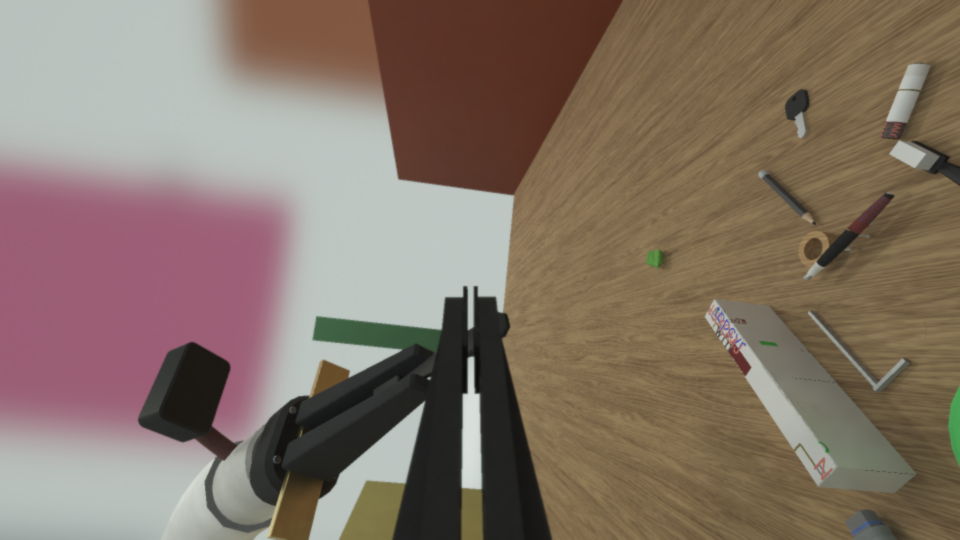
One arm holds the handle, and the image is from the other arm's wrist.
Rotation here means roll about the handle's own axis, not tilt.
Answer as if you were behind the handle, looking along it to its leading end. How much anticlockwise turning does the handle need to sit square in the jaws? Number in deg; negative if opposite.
15.5

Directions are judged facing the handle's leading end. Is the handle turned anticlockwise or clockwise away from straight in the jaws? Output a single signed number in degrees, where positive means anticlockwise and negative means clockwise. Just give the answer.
15.5

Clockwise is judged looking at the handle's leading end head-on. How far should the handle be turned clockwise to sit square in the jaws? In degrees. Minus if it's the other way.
15.5

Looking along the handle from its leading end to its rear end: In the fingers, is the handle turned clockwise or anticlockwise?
Anticlockwise
